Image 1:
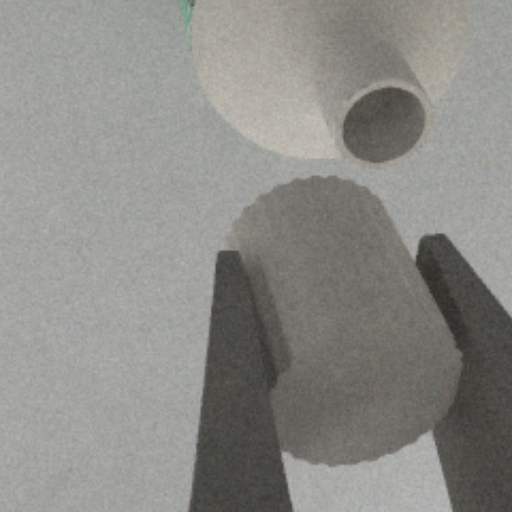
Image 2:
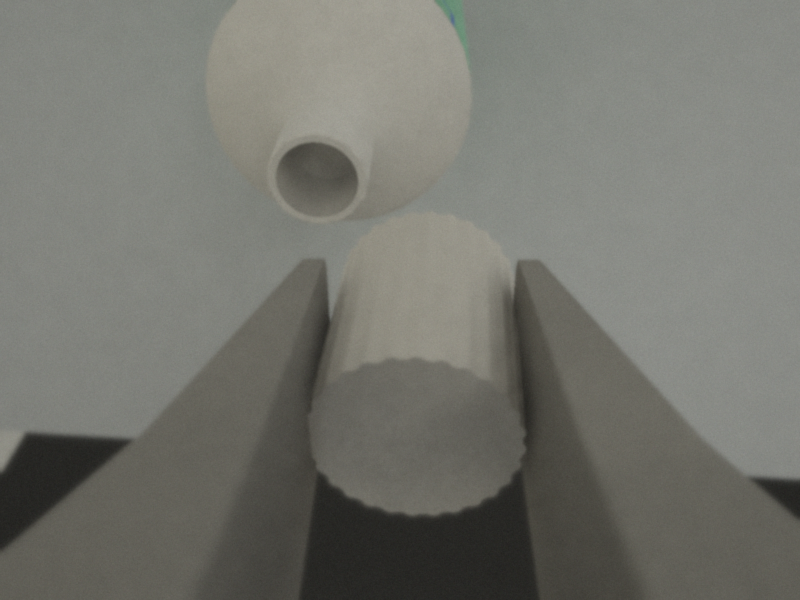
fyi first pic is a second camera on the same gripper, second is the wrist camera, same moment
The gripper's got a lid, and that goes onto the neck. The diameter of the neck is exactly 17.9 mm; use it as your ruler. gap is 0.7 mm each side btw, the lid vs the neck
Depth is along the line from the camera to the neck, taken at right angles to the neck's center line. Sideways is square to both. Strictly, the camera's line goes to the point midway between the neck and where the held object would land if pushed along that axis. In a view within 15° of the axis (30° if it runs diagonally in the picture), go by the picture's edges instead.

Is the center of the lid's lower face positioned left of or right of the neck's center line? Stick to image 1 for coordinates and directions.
left
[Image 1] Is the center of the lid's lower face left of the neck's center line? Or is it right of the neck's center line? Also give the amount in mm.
left, 18.0 mm
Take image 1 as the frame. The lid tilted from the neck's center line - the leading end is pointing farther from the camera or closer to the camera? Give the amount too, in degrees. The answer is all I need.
closer, 1 degree
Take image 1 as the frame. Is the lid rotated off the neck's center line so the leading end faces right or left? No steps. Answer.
left
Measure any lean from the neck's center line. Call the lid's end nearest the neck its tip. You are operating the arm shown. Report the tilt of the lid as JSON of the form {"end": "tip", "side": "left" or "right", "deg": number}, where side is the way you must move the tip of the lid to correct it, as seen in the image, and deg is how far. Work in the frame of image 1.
{"end": "tip", "side": "right", "deg": 2}
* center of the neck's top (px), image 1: [384, 125]
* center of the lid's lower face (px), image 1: [307, 247]
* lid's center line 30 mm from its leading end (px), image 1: [365, 395]
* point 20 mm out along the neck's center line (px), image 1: [417, 189]
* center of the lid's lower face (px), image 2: [427, 287]
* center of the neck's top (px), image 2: [317, 180]
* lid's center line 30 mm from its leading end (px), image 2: [414, 440]
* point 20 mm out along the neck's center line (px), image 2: [301, 238]
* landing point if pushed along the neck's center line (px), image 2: [428, 183]
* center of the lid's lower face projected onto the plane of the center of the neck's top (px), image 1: [269, 132]
